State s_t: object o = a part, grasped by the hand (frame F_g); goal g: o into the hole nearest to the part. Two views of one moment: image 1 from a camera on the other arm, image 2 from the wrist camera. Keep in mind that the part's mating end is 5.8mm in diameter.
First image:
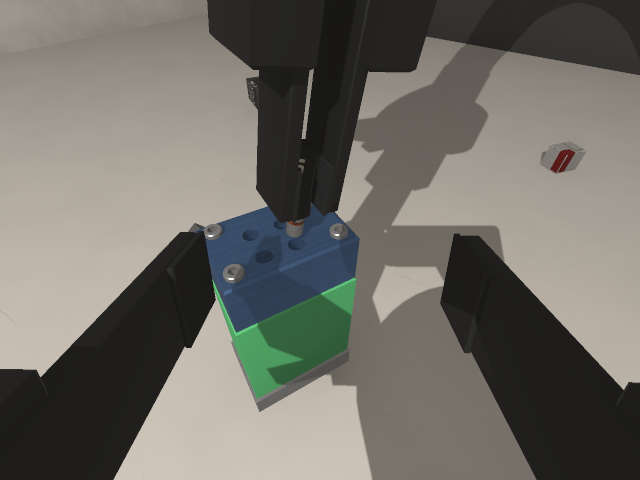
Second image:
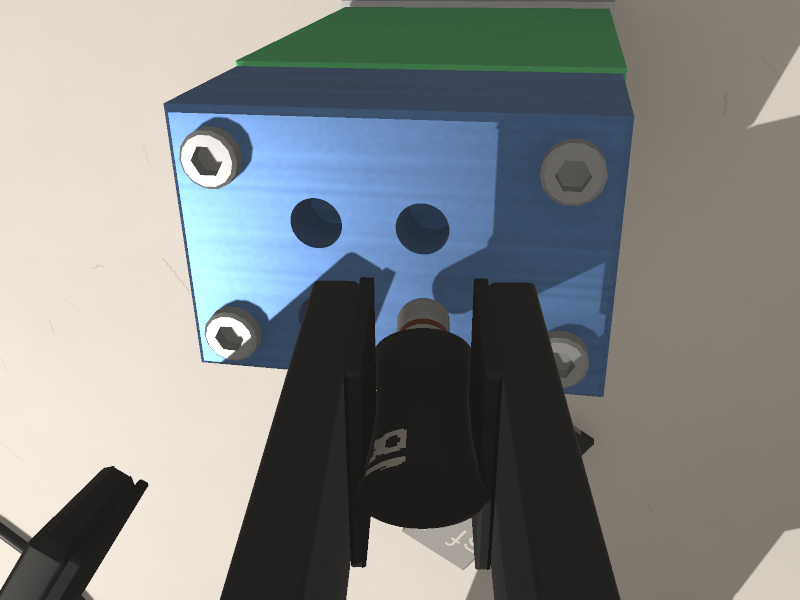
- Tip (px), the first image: [294, 232]
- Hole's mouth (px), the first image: [296, 244]
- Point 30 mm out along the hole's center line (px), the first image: [291, 169]
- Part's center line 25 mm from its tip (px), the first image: [302, 167]
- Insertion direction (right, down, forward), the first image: [-0.01, 0.71, 0.70]
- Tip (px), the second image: [423, 320]
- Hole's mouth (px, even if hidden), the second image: [423, 326]
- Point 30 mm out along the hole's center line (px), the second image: [363, 494]
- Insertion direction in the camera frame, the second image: [0.19, -0.44, 0.88]
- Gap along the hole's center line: 3.2 mm
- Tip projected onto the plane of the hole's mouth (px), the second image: [428, 306]
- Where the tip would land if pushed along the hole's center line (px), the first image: [294, 238]
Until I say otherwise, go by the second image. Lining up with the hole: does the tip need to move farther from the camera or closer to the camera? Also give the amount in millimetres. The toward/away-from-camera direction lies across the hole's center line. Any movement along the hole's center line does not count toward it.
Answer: Farther, 2.6 mm
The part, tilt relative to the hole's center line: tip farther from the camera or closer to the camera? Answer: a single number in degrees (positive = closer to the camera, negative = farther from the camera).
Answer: -3
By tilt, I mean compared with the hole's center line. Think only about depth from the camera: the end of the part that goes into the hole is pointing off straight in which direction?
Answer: Away from the camera
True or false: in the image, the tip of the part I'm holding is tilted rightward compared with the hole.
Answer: False
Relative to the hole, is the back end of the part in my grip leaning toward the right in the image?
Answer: Yes
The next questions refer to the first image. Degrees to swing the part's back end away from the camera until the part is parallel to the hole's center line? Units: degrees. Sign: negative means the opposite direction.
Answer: -4
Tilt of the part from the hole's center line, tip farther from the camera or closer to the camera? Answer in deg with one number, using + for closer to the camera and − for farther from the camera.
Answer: 4
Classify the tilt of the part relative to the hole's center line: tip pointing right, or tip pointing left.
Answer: Left
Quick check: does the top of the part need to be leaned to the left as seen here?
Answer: Yes.
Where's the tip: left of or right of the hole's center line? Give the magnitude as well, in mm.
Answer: Left, 0.5 mm
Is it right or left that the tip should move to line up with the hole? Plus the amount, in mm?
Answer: Right, 0.5 mm
